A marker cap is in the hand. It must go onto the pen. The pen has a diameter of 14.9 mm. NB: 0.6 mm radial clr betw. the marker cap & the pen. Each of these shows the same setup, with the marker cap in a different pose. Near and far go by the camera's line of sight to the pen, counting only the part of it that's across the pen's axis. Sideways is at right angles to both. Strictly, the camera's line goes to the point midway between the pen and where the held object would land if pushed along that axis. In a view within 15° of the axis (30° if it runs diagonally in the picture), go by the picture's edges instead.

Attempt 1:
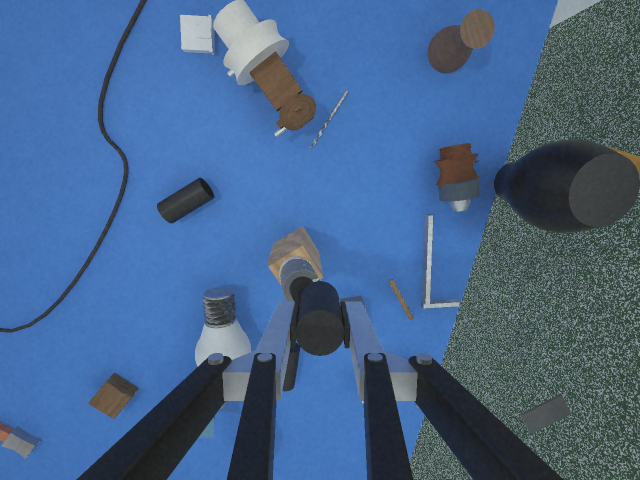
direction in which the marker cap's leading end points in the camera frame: [0.00, -0.17, 0.99]

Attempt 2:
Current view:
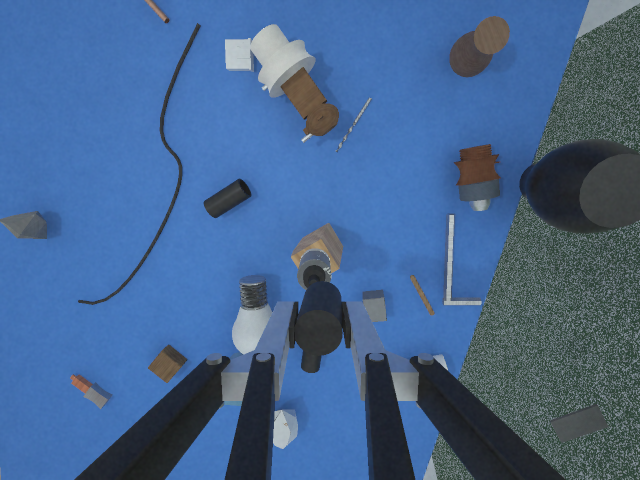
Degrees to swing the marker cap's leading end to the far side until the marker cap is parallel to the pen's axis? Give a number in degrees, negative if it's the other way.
0
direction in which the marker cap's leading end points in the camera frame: [0.05, -0.17, 0.98]

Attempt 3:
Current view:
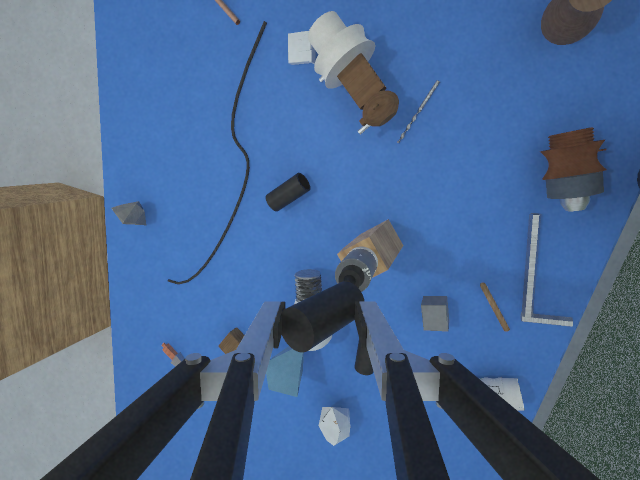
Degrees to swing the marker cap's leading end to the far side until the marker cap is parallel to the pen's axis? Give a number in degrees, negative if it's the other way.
12
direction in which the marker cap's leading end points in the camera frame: [0.62, -0.18, 0.77]

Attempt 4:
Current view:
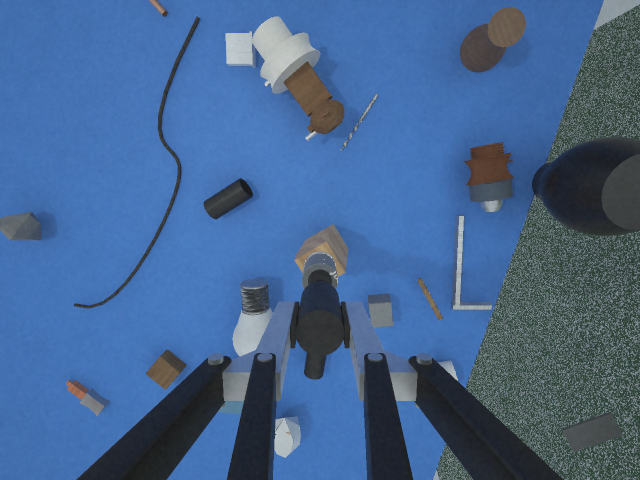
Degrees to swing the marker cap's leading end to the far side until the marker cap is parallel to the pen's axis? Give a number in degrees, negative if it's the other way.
0
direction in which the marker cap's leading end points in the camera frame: [0.00, -0.17, 0.99]

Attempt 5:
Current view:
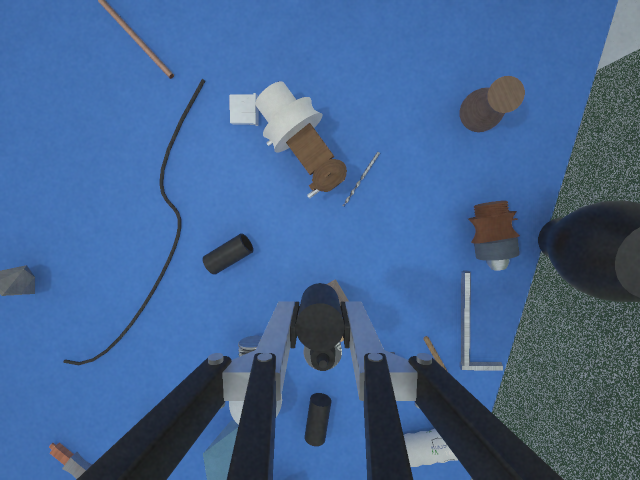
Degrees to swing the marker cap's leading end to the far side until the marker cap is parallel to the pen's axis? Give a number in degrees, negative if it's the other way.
0
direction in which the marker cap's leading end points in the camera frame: [0.00, -0.07, 1.00]

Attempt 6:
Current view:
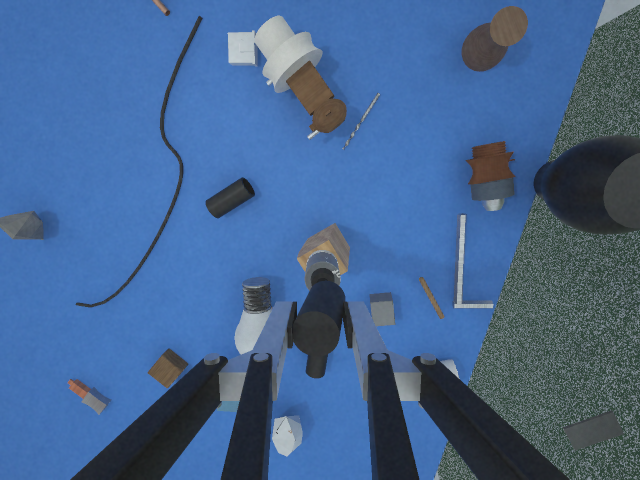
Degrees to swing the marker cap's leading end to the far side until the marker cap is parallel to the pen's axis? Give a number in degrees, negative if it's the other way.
1
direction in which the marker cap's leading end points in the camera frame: [0.13, -0.19, 0.97]

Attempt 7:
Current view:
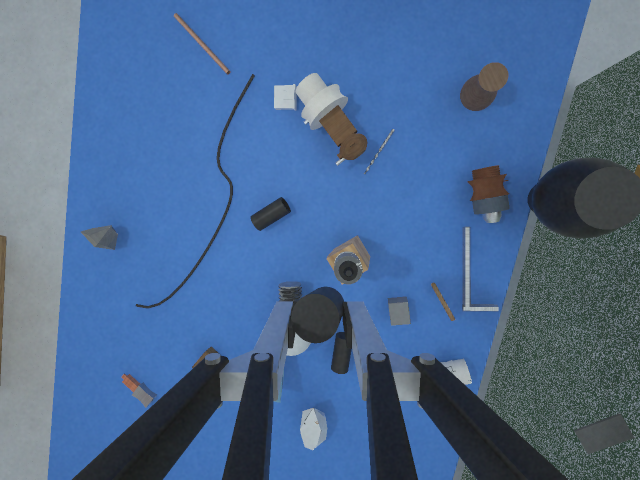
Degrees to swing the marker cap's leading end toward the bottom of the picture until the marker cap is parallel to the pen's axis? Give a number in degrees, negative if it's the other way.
-7
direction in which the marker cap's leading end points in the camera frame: [0.13, 0.07, 0.99]
